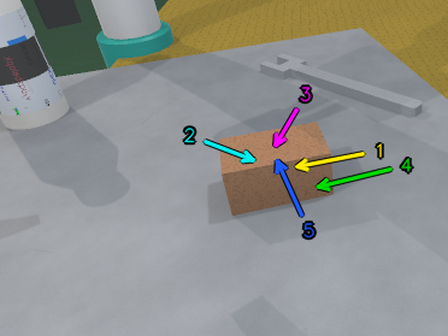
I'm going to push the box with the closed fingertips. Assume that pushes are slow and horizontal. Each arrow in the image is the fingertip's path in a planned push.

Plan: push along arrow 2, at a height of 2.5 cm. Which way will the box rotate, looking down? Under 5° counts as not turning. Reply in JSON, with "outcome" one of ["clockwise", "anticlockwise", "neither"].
{"outcome": "anticlockwise"}
